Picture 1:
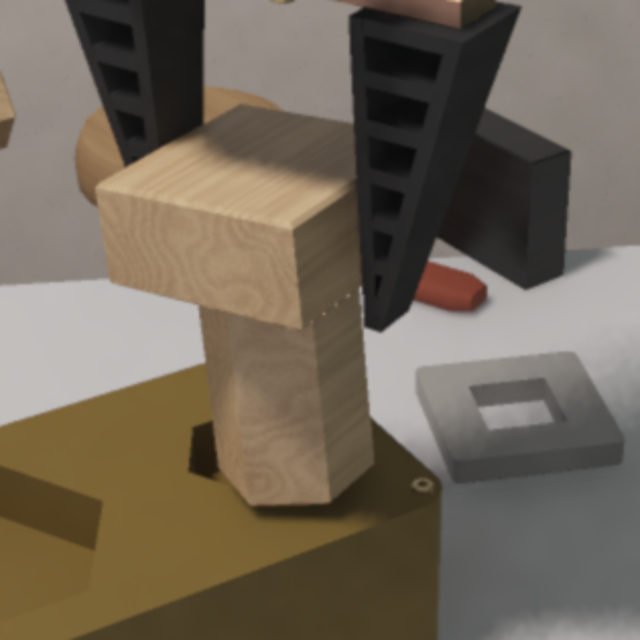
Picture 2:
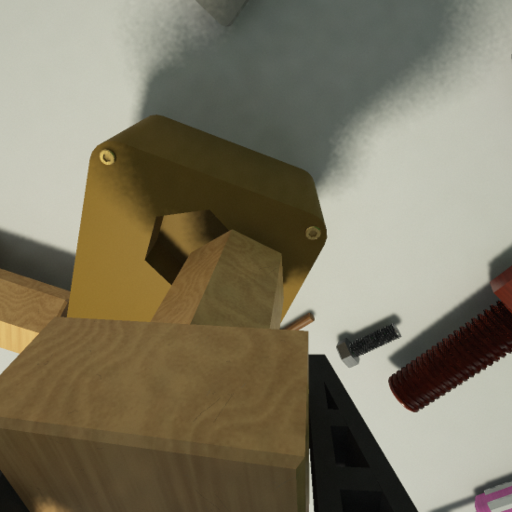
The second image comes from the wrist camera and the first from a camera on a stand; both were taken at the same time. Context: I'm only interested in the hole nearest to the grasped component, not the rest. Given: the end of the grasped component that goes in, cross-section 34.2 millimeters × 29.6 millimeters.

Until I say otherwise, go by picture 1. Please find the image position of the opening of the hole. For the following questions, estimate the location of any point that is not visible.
[258, 448]
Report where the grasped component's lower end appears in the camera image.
[296, 470]
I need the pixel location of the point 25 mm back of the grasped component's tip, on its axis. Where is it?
[286, 370]
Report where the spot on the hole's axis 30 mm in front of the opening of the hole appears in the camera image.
[254, 334]
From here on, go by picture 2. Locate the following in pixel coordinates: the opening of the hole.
[194, 254]
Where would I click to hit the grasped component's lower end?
[238, 273]
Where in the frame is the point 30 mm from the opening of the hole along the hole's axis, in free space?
[171, 312]
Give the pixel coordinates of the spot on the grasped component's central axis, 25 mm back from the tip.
[221, 324]
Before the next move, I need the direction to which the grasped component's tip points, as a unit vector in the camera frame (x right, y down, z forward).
[0.19, -0.48, 0.85]
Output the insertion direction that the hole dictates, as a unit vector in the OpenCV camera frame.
[0.10, -0.48, 0.87]
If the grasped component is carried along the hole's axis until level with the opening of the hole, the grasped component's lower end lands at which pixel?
[239, 268]
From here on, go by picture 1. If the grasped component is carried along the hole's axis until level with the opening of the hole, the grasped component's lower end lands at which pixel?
[297, 482]
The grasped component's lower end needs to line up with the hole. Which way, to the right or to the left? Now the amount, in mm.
8 mm left
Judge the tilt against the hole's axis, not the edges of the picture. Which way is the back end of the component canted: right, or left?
It's canted left.
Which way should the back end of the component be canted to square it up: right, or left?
It should be canted right.
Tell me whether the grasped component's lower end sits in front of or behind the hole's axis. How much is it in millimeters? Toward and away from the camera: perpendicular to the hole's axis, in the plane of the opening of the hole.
14 mm in front
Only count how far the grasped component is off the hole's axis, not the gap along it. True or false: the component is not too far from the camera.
True
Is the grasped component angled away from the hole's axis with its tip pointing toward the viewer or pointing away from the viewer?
toward
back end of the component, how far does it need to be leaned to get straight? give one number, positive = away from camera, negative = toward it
-3°
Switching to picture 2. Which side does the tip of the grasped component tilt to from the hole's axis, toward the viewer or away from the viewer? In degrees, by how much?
2 degrees toward
